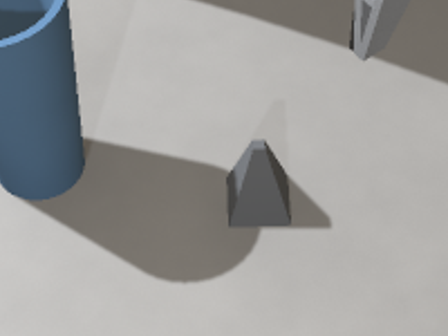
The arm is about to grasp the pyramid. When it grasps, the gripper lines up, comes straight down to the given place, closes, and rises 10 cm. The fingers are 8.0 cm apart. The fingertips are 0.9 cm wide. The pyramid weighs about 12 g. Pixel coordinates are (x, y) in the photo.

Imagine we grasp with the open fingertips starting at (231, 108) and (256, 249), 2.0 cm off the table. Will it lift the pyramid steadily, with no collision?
Yes
